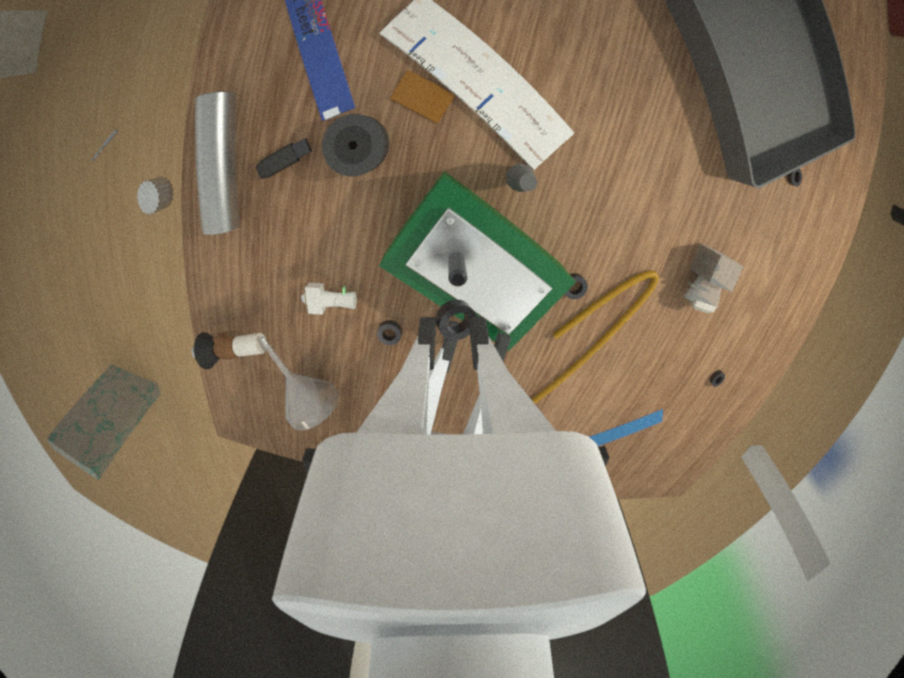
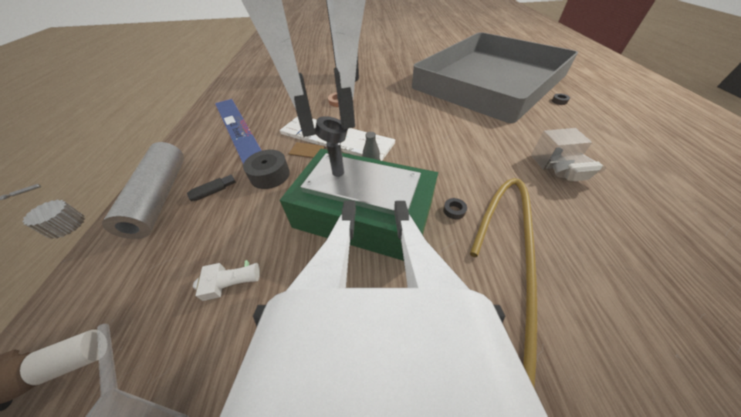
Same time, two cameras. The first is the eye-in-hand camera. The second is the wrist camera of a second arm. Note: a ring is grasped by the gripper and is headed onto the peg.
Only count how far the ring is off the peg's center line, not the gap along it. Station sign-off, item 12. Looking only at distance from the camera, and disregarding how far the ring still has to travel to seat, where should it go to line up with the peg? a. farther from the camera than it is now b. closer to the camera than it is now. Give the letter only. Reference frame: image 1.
b
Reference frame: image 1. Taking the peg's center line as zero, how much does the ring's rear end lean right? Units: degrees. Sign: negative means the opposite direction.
19
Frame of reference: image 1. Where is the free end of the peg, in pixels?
(457, 279)
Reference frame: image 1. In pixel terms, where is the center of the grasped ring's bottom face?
(453, 316)
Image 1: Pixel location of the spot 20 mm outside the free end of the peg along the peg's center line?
(459, 294)
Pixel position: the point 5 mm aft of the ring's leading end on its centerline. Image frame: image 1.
(456, 321)
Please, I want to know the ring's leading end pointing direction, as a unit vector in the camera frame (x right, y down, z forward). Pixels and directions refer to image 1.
[-0.33, -0.49, 0.80]
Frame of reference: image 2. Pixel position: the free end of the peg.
(332, 140)
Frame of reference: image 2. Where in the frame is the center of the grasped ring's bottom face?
(330, 134)
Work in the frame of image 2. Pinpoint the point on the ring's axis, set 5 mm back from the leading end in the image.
(331, 128)
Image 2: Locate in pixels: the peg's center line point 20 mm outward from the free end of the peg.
(328, 116)
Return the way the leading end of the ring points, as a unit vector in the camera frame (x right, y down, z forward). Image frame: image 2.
[-0.29, 0.69, 0.66]
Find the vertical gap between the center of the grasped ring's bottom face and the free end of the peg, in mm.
15.4 mm
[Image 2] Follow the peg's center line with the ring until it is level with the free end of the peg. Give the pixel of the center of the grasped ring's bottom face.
(333, 153)
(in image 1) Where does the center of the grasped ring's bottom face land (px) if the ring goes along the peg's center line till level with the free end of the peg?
(453, 304)
